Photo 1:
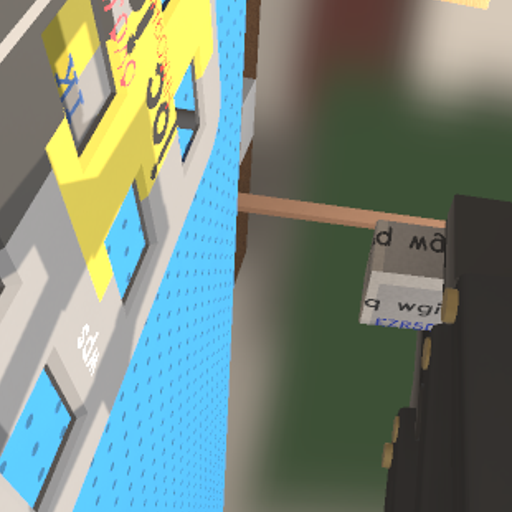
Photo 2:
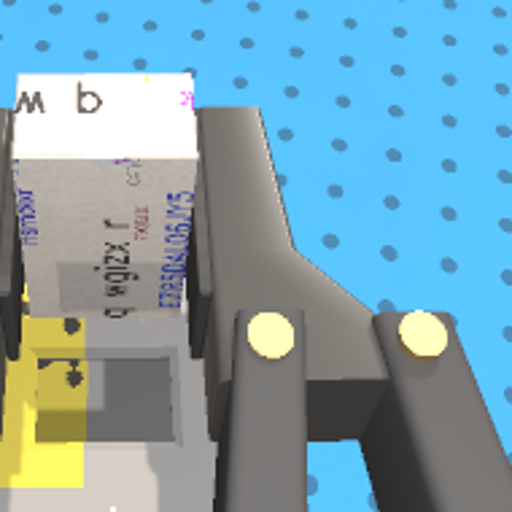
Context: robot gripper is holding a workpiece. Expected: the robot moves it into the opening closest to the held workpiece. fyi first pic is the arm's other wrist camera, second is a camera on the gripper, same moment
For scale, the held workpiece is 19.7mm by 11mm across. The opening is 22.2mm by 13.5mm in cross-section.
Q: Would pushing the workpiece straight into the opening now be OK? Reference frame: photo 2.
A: Yes. It's lined up and straight, so push it straight in.
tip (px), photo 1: x=367, y=272
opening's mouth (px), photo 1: x=134, y=242
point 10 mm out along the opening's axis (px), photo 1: x=192, y=250
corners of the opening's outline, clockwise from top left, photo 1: x=139, y=175, x=154, y=245, x=128, y=307, x=108, y=240
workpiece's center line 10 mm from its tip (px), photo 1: x=418, y=278
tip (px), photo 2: x=104, y=279
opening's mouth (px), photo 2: x=104, y=397
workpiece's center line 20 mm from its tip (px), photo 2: x=104, y=203
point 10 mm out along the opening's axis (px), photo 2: x=104, y=372
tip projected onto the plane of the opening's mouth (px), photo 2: x=105, y=398
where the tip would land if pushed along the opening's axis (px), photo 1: x=133, y=244
